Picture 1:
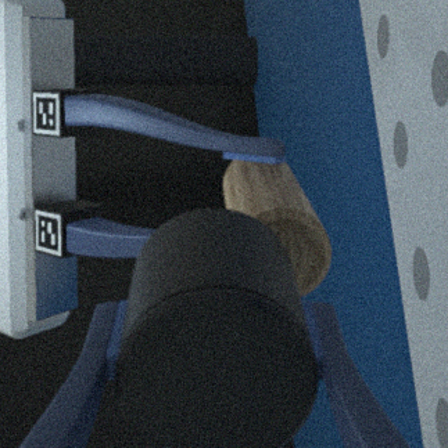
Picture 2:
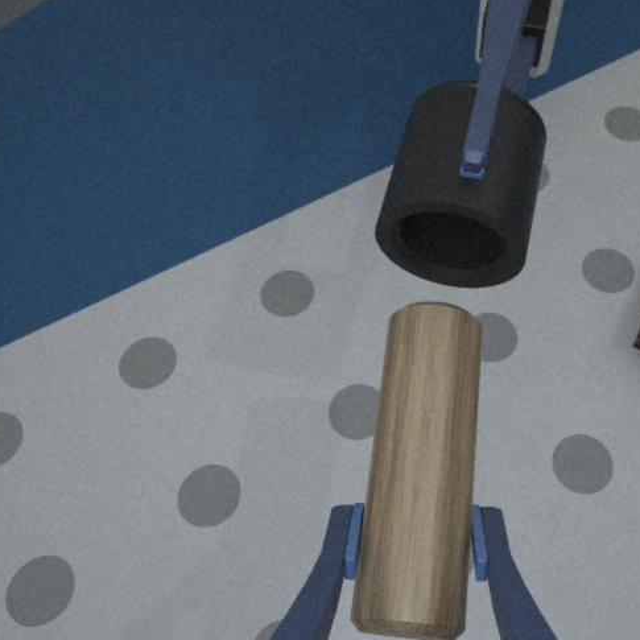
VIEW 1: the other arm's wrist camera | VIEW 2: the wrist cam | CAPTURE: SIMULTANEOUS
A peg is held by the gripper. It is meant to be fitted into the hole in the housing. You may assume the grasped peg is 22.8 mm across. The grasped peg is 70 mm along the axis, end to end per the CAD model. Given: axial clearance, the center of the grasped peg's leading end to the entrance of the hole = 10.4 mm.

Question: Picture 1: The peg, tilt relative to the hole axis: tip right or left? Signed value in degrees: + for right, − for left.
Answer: 2

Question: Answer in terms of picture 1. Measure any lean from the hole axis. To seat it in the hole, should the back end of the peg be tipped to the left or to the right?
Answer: right

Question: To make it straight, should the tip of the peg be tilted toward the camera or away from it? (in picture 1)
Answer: The tip should be tilted 7° away from the camera.

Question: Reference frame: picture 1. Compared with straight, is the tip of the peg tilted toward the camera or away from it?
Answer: The tip is tilted 7° toward the camera.

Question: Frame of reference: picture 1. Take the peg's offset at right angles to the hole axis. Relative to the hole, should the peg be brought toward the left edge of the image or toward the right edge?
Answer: It should be brought toward the left edge.

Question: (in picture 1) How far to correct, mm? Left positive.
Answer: 16.3 mm

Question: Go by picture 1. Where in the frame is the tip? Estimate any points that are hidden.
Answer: (284, 257)

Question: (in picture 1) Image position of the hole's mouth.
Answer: (213, 282)

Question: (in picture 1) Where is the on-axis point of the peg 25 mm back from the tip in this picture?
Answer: (272, 224)

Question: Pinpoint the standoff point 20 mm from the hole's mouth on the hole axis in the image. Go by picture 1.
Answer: (212, 241)

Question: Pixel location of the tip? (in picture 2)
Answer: (436, 319)

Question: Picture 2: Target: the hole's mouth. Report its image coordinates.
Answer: (449, 248)

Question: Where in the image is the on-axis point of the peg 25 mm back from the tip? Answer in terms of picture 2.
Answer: (426, 418)

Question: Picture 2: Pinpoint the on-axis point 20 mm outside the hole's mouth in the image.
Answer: (431, 326)

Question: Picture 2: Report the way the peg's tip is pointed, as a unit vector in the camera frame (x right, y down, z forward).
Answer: [0.09, -0.88, 0.46]

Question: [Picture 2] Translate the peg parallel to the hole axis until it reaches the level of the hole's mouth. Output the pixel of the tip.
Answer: (444, 283)

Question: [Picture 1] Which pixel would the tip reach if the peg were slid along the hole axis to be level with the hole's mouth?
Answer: (289, 279)

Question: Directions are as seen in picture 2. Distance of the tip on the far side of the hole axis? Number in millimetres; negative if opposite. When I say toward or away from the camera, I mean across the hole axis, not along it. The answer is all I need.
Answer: 16.4

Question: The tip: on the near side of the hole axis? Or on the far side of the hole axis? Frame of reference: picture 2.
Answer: Far side
